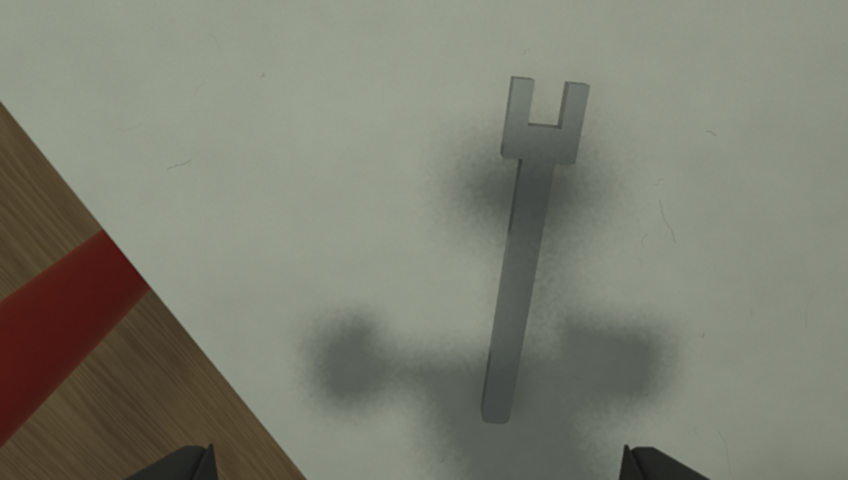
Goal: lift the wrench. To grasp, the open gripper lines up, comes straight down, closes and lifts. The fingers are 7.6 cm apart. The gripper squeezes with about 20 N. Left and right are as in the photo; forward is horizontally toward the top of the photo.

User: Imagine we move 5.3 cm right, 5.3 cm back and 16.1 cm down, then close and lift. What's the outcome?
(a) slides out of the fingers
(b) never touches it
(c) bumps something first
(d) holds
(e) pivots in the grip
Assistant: d

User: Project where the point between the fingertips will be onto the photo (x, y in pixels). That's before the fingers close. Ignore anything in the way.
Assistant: (531, 309)
